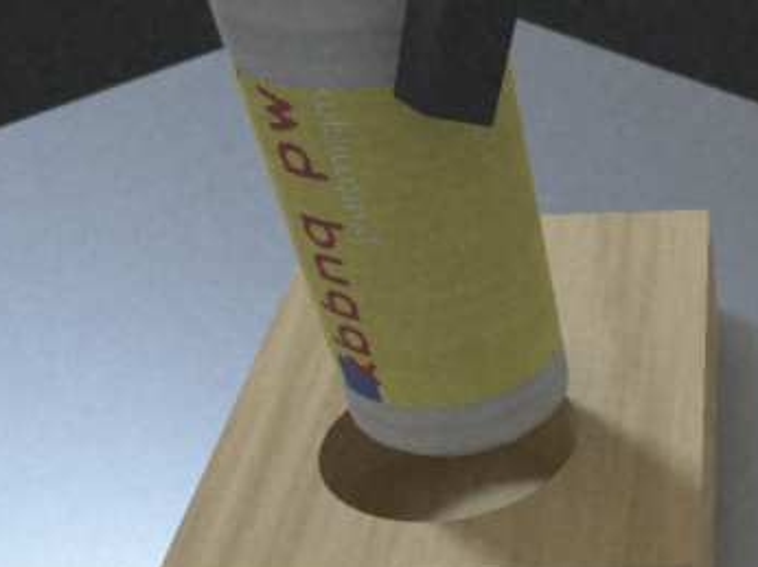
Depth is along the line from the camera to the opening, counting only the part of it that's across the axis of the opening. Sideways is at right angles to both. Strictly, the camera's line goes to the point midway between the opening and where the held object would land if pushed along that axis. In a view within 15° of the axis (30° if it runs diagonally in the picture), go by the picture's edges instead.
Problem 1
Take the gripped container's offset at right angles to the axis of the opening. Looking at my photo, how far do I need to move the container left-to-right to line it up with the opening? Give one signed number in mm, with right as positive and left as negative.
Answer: -3.4 mm
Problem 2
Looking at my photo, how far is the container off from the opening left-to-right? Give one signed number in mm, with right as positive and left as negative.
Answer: +3.4 mm
